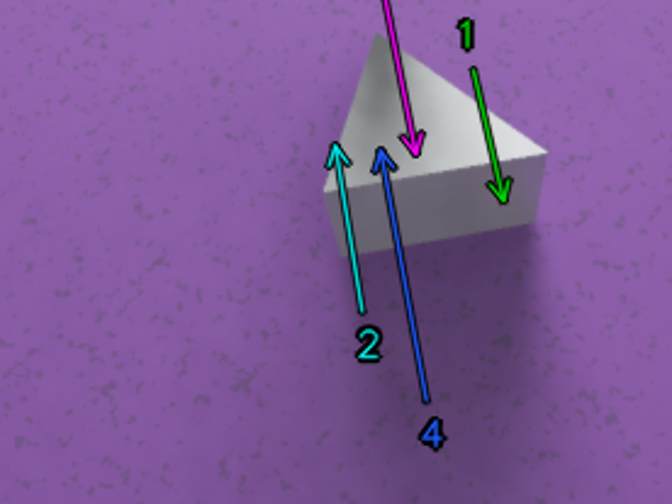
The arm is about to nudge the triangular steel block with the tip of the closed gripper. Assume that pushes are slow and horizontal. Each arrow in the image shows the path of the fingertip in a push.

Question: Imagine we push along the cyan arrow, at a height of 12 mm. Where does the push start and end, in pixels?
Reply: From [362, 311] to [335, 145]

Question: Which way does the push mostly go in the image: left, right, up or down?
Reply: up

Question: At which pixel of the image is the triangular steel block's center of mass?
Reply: [418, 162]

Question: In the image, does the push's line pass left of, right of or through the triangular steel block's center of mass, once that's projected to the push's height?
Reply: Left of it

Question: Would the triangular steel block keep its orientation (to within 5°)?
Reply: No
